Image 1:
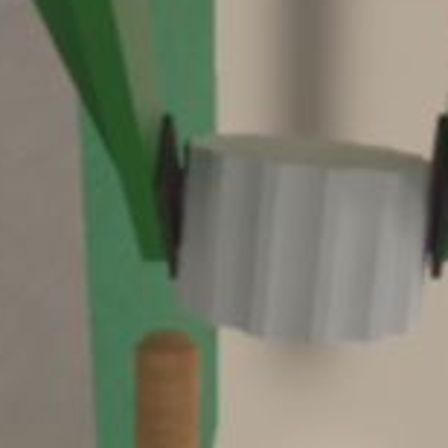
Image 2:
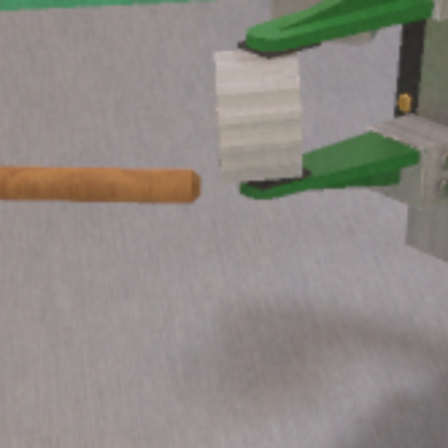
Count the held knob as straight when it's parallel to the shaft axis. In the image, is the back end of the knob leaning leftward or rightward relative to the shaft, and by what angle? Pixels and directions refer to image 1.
Rightward, 4°
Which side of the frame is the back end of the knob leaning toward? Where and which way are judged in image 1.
Right
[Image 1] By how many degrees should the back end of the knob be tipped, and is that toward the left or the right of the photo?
4°, toward the left.
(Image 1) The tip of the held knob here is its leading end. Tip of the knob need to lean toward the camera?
Yes
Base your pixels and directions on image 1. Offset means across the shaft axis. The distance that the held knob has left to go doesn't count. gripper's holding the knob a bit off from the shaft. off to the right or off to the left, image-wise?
to the right
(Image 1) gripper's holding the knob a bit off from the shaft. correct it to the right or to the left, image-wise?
to the left
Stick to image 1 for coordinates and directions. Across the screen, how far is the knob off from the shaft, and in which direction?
17 mm to the right
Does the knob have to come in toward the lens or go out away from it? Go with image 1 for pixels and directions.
out
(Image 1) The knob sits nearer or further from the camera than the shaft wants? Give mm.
Nearer, 3 mm.
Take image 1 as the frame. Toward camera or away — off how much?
3 mm toward the camera.
